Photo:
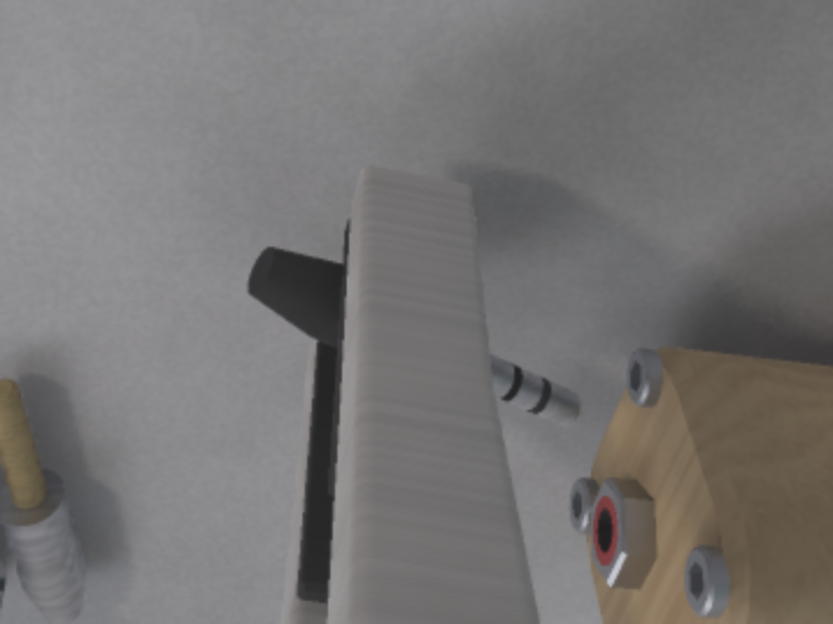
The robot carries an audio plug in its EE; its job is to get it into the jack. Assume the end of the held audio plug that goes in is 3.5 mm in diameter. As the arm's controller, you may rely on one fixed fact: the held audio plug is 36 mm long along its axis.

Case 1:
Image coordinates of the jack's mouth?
(605, 530)
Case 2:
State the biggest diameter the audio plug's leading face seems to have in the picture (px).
25
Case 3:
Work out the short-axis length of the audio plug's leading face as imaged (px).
14
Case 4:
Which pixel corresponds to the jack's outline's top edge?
(606, 508)
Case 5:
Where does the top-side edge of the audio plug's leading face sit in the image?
(576, 399)
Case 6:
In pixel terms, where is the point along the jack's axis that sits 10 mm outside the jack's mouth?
(511, 521)
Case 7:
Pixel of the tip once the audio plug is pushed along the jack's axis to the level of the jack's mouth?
(627, 417)
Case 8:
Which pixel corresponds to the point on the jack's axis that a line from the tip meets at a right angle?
(551, 525)
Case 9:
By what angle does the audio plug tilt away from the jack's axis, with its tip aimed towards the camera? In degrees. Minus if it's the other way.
-16
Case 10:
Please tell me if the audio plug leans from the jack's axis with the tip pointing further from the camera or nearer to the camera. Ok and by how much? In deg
16° further
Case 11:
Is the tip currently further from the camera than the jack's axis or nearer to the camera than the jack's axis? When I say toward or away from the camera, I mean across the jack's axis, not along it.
nearer
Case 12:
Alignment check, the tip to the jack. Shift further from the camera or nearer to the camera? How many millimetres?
4.9 mm further
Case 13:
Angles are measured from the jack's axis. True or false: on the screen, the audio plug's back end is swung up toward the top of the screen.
True
